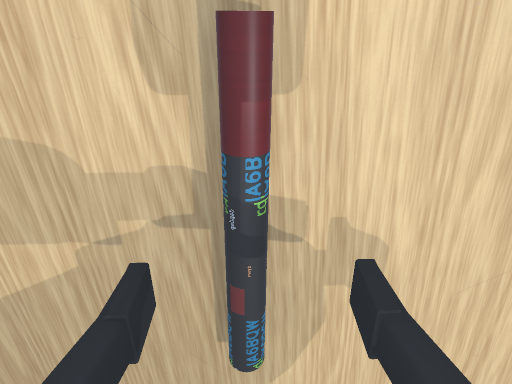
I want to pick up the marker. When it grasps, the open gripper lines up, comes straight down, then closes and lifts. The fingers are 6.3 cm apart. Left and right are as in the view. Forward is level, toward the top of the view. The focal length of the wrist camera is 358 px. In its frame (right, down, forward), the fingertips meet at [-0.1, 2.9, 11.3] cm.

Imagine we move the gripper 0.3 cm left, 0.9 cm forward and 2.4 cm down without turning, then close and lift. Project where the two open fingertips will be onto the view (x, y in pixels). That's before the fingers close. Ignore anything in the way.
[157, 219] and [330, 216]

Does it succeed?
Yes

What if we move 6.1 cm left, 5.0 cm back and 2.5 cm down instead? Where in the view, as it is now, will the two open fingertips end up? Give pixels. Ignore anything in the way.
[41, 335] and [184, 332]

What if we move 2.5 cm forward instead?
[141, 216] and [362, 213]
